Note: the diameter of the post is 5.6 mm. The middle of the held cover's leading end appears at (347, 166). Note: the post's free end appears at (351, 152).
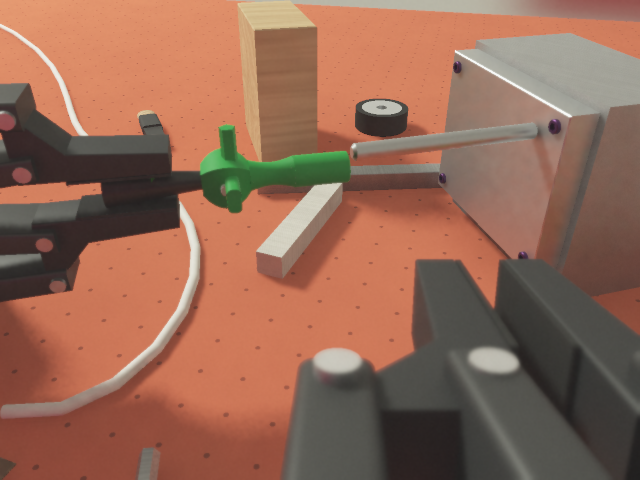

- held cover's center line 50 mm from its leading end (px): (185, 181)
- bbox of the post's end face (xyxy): [349, 146, 353, 158]
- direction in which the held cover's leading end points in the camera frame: [0.98, -0.11, 0.17]
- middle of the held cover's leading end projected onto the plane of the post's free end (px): (354, 165)
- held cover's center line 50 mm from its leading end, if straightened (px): (186, 186)
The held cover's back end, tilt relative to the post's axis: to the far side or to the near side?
far side
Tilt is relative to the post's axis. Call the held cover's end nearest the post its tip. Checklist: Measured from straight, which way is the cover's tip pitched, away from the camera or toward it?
The tip is pitched 4° toward the camera.
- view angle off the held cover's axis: 77°
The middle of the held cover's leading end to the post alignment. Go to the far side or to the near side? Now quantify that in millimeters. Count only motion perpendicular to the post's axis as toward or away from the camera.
far side, 1.8 mm
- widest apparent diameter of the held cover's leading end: 31 px
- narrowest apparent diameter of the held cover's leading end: 7 px
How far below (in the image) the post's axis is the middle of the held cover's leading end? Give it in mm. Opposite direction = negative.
4.2
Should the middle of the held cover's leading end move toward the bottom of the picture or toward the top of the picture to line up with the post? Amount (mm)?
up, 4.2 mm
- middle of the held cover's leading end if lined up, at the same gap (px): (343, 153)
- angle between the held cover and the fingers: 0°
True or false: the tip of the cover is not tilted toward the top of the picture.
True
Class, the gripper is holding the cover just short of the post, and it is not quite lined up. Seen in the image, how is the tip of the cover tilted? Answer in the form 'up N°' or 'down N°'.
down 2°
